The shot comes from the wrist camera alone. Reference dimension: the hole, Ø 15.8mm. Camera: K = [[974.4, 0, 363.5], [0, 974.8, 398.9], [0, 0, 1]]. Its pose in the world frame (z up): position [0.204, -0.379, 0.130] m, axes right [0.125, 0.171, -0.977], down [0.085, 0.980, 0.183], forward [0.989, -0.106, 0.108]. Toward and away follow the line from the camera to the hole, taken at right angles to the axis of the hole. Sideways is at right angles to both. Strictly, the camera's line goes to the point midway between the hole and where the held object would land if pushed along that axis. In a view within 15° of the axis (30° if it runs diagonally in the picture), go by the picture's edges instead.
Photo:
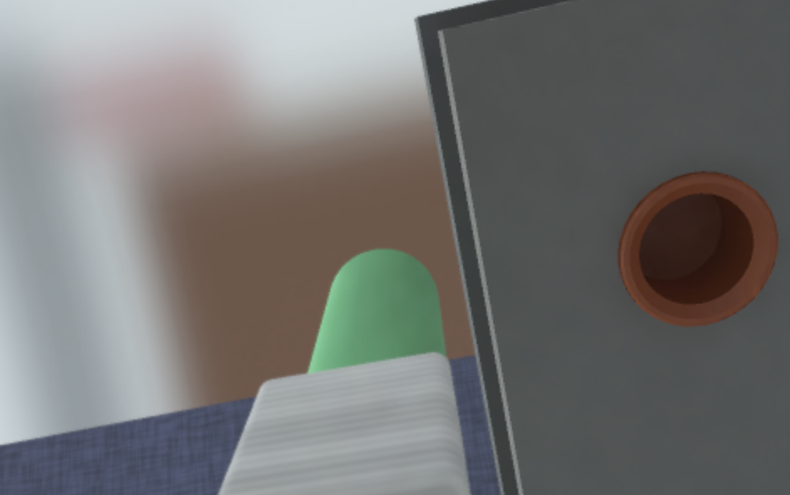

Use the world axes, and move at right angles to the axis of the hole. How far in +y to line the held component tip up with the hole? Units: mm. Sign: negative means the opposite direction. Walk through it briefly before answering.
Move right ≈ 41.0 mm, along [-0.14, -0.29, -0.95]
Move away from the camera ≈ 16.6 mm, along [0.42, 0.85, -0.33]
y: 41.0 × -0.29 + 16.6 × 0.85 = 2.2 mm
=> 2.2
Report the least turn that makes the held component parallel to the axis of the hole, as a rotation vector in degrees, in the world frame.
[0, 0, 0]
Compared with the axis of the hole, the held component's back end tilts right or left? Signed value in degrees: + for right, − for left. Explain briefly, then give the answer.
Tip at (383, 303)
20 mm back along its center line: (380, 346)
If it were straight, that would be at (380, 346)
The difference has a component of 0.0 px right
At about 8.13 px/mm, that's 0.0 / 8.13 = 0.0 mm
Its back end leans asin(0.0 / 20) = 0° that way
=> 0
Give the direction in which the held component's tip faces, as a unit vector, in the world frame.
[0.90, -0.44, 0.00]
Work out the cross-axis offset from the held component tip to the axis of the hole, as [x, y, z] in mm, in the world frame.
[1.0, 2.1, -44.2]
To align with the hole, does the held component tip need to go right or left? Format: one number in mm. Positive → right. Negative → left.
41.0
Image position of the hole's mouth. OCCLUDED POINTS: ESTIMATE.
(699, 252)
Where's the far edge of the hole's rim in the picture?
(722, 300)
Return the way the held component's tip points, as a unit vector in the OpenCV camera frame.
[0.04, -0.36, 0.93]
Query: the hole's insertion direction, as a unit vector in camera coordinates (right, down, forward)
[0.04, -0.36, 0.93]
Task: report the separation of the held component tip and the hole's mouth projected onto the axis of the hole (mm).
2.3 mm
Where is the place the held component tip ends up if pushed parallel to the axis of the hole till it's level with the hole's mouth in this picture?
(384, 298)
